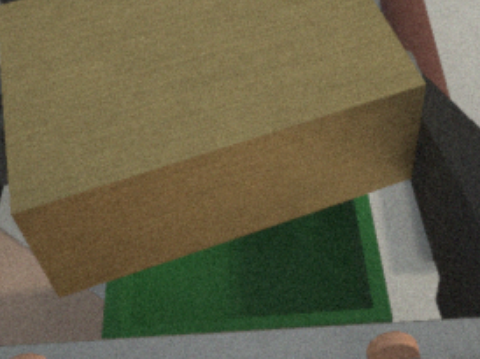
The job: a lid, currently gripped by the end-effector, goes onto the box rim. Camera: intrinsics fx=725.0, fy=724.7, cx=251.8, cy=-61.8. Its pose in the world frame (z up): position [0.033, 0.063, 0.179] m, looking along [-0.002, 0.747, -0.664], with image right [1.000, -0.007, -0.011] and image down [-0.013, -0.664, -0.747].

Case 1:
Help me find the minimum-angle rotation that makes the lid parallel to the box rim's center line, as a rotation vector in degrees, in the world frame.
[0, 3, 0]
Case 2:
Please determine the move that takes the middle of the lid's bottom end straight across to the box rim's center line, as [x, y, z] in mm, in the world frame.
[4.7, -4.6, 0.0]
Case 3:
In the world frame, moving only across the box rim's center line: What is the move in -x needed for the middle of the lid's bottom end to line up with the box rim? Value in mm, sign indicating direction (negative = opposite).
-5
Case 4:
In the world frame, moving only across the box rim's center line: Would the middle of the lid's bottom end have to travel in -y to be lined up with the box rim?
Yes
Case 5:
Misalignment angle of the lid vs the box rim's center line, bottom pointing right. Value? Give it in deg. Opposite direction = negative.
3
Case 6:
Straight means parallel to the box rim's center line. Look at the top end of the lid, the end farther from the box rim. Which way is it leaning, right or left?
Left
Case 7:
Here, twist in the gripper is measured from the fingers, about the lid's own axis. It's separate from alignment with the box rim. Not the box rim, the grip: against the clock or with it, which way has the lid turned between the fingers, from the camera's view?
against
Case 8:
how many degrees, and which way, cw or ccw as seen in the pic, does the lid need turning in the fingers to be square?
14° cw
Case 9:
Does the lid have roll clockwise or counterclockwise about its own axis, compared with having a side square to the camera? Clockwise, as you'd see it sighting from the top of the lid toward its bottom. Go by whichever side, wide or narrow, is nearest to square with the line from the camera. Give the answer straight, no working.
Counterclockwise
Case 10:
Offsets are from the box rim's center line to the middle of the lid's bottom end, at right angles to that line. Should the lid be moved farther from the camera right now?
No
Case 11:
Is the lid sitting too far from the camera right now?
Yes
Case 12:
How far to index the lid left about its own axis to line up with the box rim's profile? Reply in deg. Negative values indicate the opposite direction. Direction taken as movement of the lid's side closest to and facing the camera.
14
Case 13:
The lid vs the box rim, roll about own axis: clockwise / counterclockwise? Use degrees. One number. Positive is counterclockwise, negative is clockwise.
14
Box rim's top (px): (243, 239)
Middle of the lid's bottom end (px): (211, 137)
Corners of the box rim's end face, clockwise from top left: (115, 172), (360, 156), (393, 318), (101, 340)
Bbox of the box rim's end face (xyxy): [101, 156, 393, 340]
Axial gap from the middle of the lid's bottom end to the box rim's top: 27 mm
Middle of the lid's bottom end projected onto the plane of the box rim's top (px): (218, 216)
